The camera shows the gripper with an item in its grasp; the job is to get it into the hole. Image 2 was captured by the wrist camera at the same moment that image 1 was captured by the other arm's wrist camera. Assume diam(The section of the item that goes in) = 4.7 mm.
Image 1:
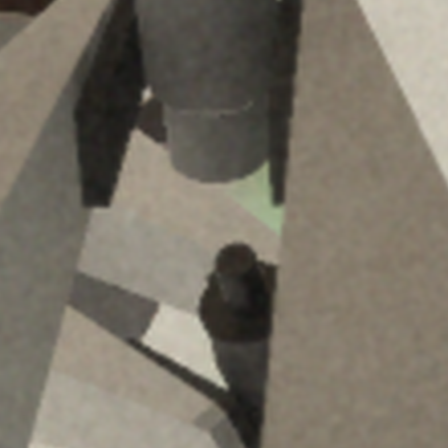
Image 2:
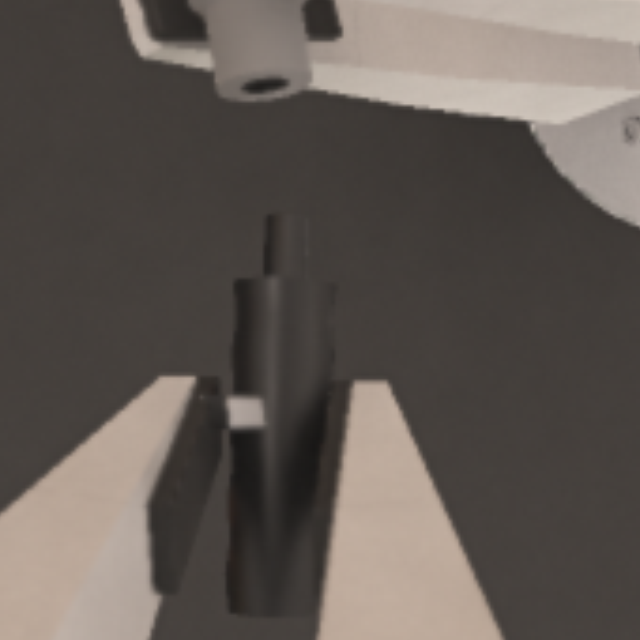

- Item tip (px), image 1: (234, 259)
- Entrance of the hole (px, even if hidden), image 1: (220, 150)
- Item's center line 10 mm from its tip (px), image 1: (252, 316)
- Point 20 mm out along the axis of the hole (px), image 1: (232, 292)
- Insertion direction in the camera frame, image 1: [-0.01, -0.86, -0.51]
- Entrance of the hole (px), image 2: (265, 85)
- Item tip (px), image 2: (287, 216)
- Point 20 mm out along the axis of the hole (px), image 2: (293, 268)
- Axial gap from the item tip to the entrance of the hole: 14.2 mm
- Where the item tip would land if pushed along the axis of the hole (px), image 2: (266, 88)
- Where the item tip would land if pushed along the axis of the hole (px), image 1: (226, 155)

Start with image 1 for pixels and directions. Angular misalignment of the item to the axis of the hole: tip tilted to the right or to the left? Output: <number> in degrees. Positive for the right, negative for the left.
-9

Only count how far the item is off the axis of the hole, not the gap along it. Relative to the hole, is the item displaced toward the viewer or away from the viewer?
Toward the viewer

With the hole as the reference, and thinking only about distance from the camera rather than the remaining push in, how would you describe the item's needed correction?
Further from the camera

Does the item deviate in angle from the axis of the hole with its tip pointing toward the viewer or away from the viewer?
Toward

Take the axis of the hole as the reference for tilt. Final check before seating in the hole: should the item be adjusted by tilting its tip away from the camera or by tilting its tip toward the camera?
It should be adjusted by tilting its tip 6° away from the camera.

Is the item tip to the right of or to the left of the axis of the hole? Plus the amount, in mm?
0.6 mm right

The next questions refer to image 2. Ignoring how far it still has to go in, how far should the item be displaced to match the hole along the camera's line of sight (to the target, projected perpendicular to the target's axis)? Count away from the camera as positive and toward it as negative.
-1.1 mm

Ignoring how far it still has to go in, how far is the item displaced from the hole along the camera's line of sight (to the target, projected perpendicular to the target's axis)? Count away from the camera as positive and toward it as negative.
+1.1 mm
